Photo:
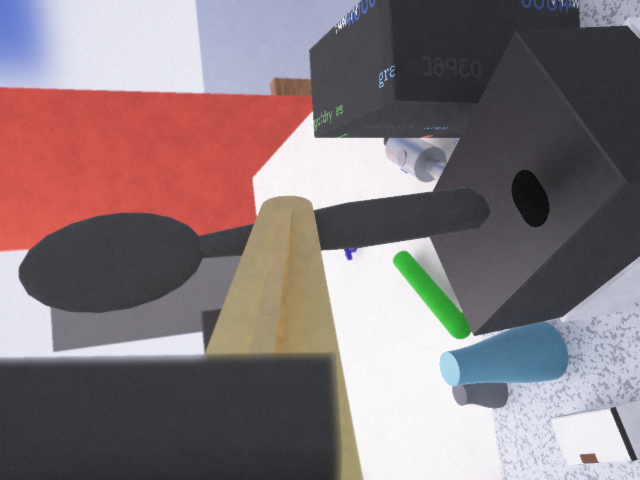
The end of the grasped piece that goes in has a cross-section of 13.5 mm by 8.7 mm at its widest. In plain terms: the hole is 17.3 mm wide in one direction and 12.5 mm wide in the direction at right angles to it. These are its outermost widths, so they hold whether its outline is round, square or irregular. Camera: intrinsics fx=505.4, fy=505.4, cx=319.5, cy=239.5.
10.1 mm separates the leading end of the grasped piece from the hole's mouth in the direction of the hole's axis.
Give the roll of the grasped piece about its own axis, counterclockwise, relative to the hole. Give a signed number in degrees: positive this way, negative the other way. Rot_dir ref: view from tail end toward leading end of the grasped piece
1
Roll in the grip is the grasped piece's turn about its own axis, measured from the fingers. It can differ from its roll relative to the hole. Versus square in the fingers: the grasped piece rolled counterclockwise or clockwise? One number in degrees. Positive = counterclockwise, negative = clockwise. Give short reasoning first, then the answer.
Across its leading end, its midline runs from (476, 195) to (488, 217)
Square in the fingers, that would run from (474, 201) to (490, 212)
So it's rolled about 28° clockwise
Answer: -28
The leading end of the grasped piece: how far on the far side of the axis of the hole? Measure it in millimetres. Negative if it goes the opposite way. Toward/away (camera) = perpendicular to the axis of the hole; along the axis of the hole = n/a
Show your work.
Leading end at (482, 206), hole at (529, 198)
Gap along the axis ≈ 10.1 mm
Pushed straight in, it lands at (511, 202)
Its miss has a component of 18.1 px to the far side
Scale that way ≈ 2.23 px/mm
Offset = 18.1 / 2.23 = 8.1 mm
Answer: 8.1
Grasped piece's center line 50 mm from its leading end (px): (318, 230)
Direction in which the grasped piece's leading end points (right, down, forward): [0.96, -0.14, 0.26]
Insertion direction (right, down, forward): [0.96, -0.14, 0.26]
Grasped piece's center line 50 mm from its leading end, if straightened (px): (318, 230)
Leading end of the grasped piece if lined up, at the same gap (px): (498, 202)
